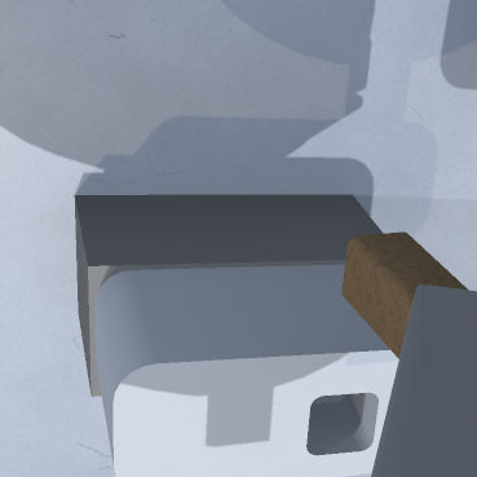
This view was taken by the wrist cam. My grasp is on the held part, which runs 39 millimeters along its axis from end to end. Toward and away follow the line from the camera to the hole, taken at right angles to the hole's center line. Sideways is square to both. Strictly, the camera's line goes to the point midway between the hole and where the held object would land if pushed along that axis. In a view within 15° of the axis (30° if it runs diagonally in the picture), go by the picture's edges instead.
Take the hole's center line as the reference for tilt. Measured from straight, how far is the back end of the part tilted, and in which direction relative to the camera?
7°, away from the camera
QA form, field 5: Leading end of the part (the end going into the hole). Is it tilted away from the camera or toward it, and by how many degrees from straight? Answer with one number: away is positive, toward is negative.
-7°
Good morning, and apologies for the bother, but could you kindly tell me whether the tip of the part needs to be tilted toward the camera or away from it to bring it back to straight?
Away
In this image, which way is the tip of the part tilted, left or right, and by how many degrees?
Left, 6 degrees
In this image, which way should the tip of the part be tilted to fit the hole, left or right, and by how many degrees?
Right, 6 degrees
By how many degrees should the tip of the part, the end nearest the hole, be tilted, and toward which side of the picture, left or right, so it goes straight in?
6° to the right
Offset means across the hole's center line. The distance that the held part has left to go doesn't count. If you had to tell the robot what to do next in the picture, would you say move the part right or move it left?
I'd say move it left.
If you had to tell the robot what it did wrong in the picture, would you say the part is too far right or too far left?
I'd say it's too far right.
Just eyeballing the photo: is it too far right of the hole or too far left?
It's too far right.
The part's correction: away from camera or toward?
Away from the camera.
